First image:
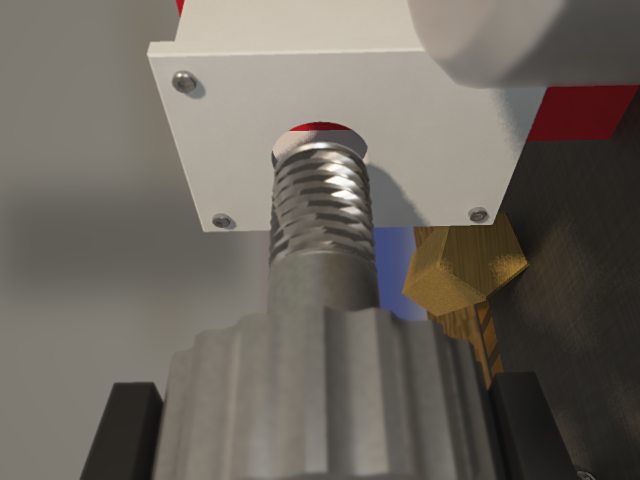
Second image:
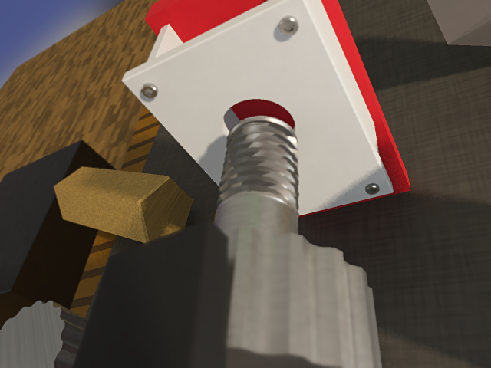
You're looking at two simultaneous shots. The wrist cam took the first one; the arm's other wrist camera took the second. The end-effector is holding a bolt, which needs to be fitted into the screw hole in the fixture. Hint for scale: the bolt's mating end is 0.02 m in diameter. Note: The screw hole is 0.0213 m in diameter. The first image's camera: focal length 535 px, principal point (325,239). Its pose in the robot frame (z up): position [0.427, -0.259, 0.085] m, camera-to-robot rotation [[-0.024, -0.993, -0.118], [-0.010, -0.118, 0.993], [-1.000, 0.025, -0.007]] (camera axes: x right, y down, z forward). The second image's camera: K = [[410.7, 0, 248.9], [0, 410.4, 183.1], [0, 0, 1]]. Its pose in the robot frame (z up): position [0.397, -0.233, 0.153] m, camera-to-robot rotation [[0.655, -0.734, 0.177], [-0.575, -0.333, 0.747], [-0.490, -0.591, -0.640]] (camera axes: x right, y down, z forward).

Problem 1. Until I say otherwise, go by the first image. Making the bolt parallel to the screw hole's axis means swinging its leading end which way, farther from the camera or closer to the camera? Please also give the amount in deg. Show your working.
If it were straight, the bolt would be seen about 47° from end-on
It's seen about 46° from end-on
Its back end leans 47 - 46 = 1° closer to the camera, so its leading end points farther from the camera
Answer: closer, 1°

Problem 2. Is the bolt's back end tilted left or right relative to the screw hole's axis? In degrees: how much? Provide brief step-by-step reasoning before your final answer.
Leading end at (320,174)
50 mm back along its center line: (325,413)
If it were straight, that would be at (327,414)
The difference has a component of 1.2 px left
At about 6.58 px/mm, that's 1.2 / 6.58 = 0.2 mm
Its back end leans asin(0.2 / 50) = 0° that way
Answer: 0°

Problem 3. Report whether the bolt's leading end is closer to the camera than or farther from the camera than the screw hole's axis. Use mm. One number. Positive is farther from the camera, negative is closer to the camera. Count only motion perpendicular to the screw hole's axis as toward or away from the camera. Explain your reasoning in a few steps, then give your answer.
The first image: leading end at (320,174), screw hole at (320,159)
The second image: leading end at (262,141), screw hole at (258,128)
Let g be the gap along the axis, d the offset away from the first image's camera, and s the offset to the right in the first image
s ≈ 0.0 mm
In the first image it looks 3.1 mm out along the axis: 0.71 g + 0.71 d = 3.1
In the second image it looks 1.6 mm across the axis (right is positive): -0.84 d + 0.55 s = 1.6
Solving: g = 6.3 mm, d = -1.9 mm
Answer: -1.9
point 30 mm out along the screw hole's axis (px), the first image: (323,275)
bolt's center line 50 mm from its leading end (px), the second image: (248,316)
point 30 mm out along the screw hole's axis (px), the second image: (249,212)
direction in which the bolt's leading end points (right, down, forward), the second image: [0.08, -0.76, 0.65]
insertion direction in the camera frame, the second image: [0.09, -0.76, 0.64]
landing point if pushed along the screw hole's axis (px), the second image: (264,126)
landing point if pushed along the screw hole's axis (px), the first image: (320,153)

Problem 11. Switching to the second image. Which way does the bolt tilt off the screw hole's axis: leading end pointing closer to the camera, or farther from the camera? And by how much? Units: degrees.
farther, 1°

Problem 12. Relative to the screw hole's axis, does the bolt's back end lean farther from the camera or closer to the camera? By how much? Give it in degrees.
closer, 1°

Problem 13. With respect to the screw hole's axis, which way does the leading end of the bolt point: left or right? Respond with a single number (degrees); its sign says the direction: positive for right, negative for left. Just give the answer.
0
